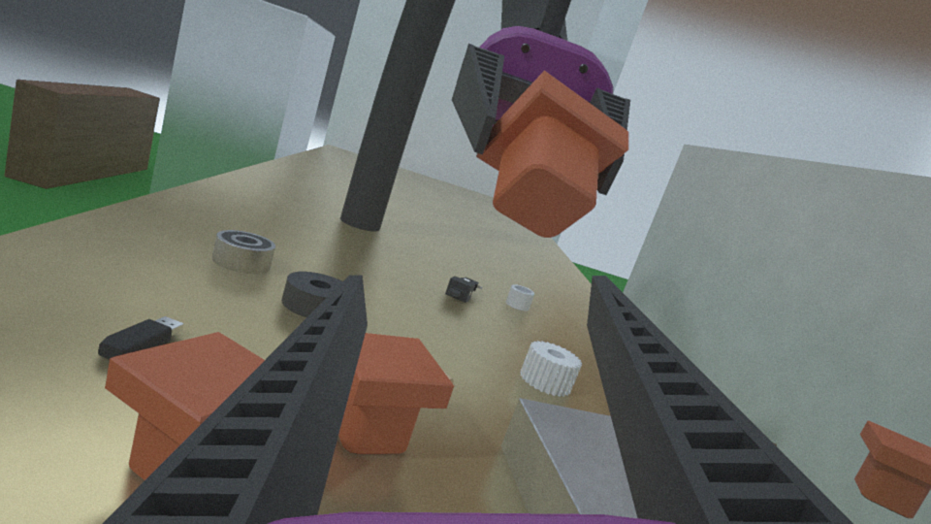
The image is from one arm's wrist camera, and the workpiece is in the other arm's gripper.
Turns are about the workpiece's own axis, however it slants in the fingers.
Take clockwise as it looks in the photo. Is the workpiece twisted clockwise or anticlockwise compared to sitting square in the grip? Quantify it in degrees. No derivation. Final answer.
Clockwise, 18 deg
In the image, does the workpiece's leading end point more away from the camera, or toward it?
Toward
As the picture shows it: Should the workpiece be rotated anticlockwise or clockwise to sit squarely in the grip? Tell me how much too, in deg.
Anticlockwise, 18 deg
